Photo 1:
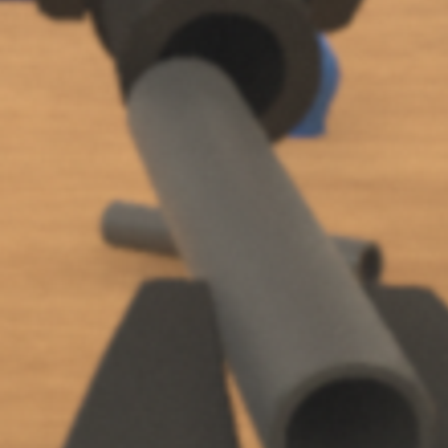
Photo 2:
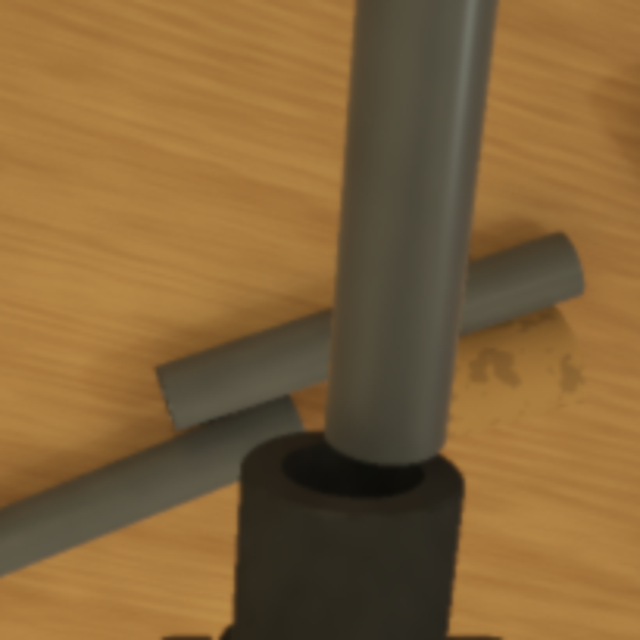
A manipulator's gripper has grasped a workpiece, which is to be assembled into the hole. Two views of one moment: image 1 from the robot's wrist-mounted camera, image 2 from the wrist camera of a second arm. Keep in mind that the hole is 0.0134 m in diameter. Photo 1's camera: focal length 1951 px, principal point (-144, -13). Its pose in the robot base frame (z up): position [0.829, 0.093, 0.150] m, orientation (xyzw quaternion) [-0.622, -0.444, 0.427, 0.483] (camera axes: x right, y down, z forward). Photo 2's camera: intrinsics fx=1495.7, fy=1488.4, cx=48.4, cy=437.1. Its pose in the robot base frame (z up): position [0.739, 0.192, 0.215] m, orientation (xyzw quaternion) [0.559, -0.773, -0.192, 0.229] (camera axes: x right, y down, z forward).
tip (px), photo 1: (182, 113)
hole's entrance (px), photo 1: (220, 71)
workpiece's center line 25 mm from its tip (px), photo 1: (227, 198)
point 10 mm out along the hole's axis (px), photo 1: (234, 113)
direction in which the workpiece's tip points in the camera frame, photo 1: [0.00, -0.24, 0.97]
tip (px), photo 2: (384, 433)
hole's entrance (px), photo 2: (351, 469)
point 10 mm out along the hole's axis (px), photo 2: (360, 370)
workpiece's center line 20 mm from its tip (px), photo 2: (403, 241)
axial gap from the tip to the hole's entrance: 2 mm
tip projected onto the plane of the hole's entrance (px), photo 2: (382, 453)
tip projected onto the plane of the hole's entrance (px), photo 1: (180, 104)
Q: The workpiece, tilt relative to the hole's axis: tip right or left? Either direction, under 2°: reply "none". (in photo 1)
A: left
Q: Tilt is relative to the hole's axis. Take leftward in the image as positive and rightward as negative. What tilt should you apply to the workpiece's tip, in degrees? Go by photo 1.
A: -4°
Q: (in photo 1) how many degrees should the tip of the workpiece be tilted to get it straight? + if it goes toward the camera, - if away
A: +6°
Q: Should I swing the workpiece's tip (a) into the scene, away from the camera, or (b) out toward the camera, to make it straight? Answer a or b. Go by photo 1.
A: b
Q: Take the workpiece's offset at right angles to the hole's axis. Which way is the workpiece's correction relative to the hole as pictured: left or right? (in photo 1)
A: Right
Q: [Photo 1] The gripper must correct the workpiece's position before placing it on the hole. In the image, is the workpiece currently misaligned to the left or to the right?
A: To the left
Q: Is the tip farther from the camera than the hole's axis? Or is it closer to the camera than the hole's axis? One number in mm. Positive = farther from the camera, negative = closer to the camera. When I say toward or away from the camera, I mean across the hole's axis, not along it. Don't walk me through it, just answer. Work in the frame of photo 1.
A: 2
